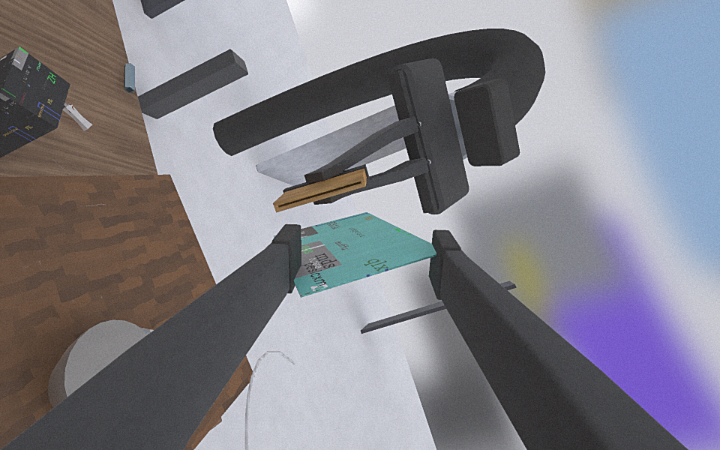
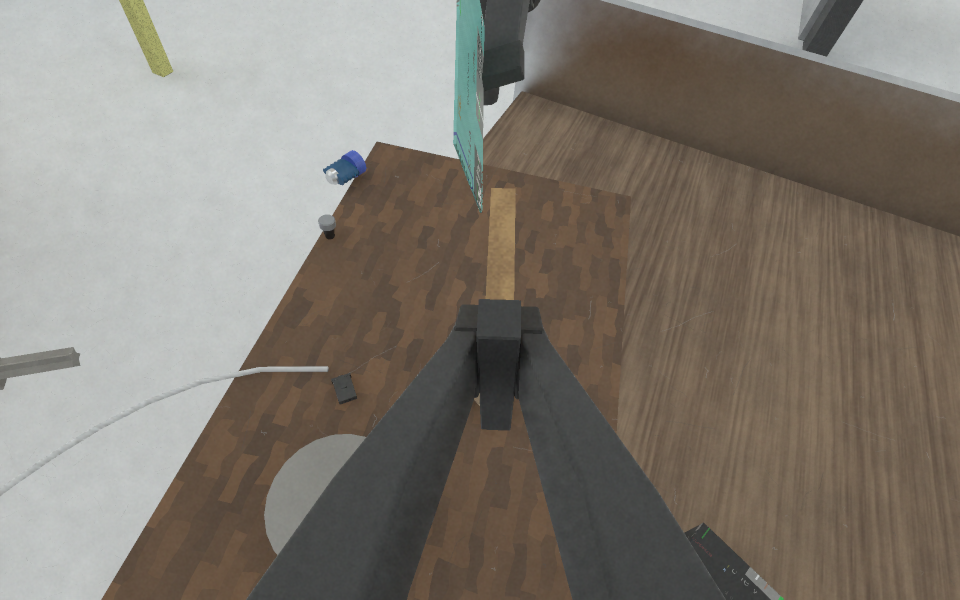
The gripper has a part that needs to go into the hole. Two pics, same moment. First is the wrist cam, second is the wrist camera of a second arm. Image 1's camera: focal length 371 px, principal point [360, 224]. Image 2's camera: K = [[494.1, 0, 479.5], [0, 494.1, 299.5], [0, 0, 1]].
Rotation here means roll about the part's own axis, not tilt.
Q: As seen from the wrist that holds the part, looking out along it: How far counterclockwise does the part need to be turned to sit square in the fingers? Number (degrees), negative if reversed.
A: -13

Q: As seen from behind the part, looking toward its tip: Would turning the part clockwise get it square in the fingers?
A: yes

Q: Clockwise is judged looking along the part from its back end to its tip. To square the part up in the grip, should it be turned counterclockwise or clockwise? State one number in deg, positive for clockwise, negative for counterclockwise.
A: 13
